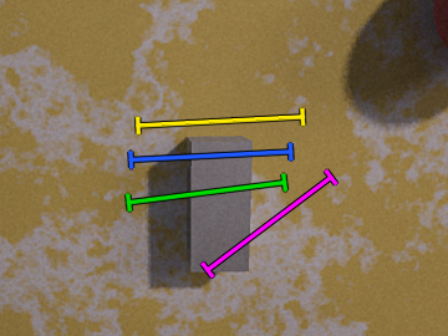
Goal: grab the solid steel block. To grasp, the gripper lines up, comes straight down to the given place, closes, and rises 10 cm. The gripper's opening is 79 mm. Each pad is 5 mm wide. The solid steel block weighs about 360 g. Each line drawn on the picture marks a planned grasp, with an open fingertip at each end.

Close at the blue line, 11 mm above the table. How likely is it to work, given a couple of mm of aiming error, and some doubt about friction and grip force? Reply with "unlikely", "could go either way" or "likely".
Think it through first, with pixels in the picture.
Open fingertips: (130, 159) and (290, 151)
Way in: clear.
The fingers overlap it by 15 mm from their tips.
Width at the pads: 27 mm
Once gripped, the pads press on it head-on.
Weight: about 360 g
Center of mass: (217, 202), 23 mm horizontally from the middle of where it's gripped
The pads can hold that.
Answer: likely
